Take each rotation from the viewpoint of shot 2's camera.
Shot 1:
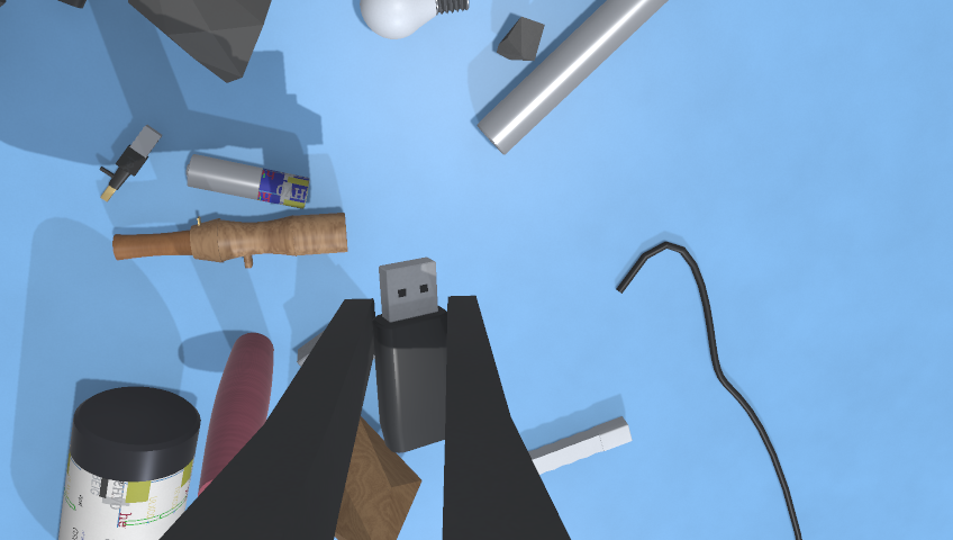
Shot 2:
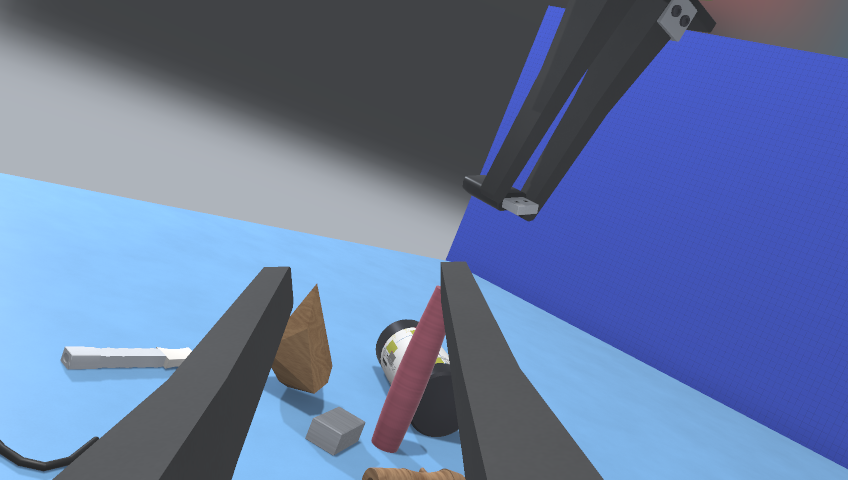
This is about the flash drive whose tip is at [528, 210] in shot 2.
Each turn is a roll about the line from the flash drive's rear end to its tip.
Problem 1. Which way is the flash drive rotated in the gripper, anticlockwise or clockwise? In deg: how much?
anticlockwise, 28.2 degrees
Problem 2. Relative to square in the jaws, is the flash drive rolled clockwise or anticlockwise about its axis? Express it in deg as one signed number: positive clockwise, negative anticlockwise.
-28.2
